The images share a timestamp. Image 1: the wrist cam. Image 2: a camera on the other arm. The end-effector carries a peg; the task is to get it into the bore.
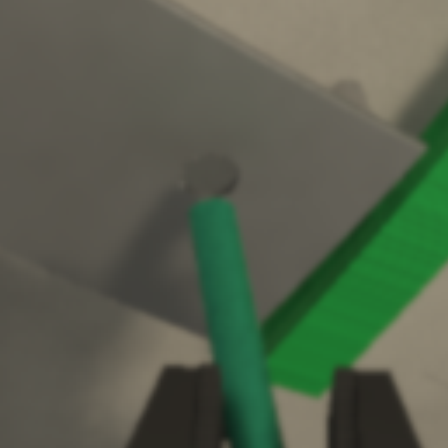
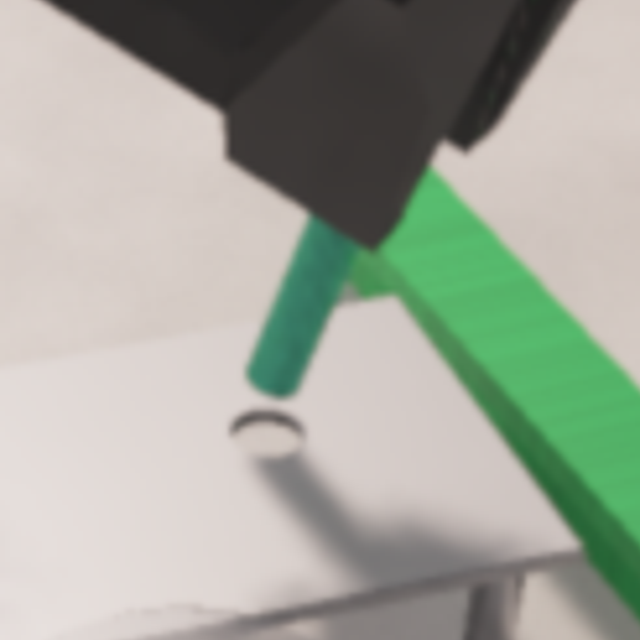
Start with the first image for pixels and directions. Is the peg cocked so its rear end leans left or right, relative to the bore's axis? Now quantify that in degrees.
right, 3 degrees
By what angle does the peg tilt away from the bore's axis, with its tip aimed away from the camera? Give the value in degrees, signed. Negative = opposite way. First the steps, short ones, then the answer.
If it were straight, the peg would be seen about 40° from end-on
It's seen about 55° from end-on
Its rear end leans 55 - 40 = 15° farther from the camera, so its tip points closer to the camera
Answer: -15
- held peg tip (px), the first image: [211, 212]
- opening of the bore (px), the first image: [209, 179]
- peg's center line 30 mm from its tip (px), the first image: [254, 438]
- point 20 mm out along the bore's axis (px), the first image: [221, 289]
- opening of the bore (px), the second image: [267, 431]
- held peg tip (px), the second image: [272, 379]
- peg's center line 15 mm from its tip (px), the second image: [322, 261]
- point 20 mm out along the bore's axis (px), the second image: [280, 259]
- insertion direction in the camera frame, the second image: [0.01, 0.79, 0.61]
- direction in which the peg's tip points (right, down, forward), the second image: [-0.23, 0.71, 0.67]
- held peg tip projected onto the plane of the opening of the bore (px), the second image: [268, 432]
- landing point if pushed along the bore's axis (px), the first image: [208, 180]
